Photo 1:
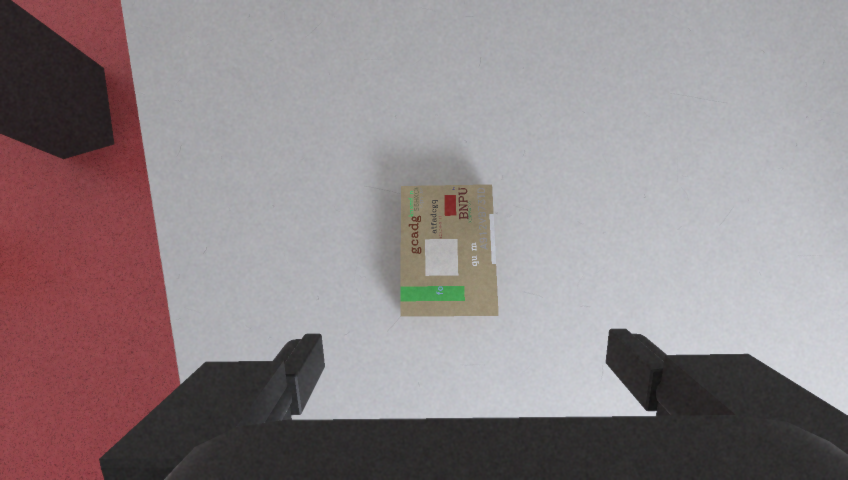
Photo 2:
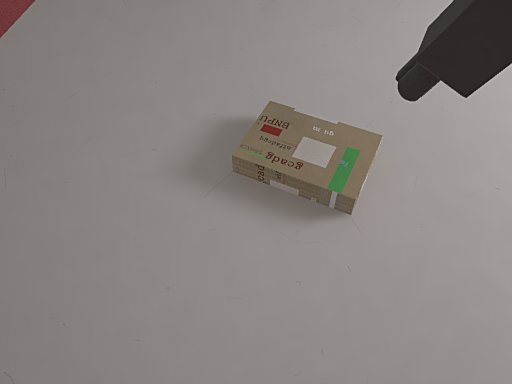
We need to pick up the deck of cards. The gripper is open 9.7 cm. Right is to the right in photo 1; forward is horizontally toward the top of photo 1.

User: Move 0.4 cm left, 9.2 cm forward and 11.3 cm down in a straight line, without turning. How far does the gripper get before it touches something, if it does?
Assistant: All the way
